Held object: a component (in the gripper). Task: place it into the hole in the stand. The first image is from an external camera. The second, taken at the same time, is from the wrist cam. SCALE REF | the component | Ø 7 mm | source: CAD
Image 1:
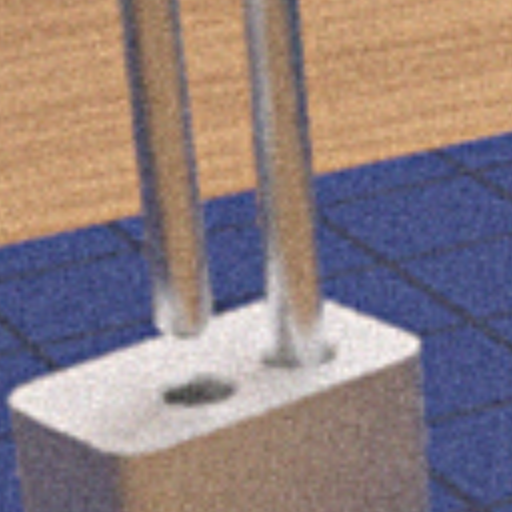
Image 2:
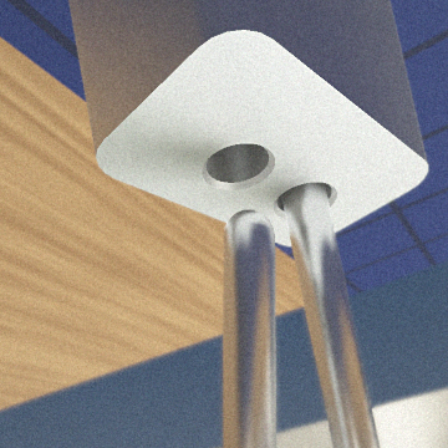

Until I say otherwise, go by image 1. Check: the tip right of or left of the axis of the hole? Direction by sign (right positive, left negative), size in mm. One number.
-1

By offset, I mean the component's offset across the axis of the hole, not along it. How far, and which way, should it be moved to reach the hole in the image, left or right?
1 mm right

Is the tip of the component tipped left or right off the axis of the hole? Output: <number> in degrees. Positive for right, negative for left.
1

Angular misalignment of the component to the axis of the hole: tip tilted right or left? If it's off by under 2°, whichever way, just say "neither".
neither

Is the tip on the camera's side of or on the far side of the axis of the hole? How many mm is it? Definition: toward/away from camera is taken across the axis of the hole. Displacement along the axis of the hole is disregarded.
0 mm

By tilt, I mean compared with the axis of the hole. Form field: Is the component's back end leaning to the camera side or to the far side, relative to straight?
The back end leans 11° to the camera side.

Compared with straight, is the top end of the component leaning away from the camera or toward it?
Toward
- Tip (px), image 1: (186,335)
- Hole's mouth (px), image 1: (197,390)
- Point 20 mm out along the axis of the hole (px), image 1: (182,233)
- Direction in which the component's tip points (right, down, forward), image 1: [0.07, 0.81, 0.58]
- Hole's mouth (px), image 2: (238,168)
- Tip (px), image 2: (249,213)
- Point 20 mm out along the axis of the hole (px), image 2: (266,305)
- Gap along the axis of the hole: 7 mm
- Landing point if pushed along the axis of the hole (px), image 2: (239,164)
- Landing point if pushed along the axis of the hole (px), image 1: (191,389)
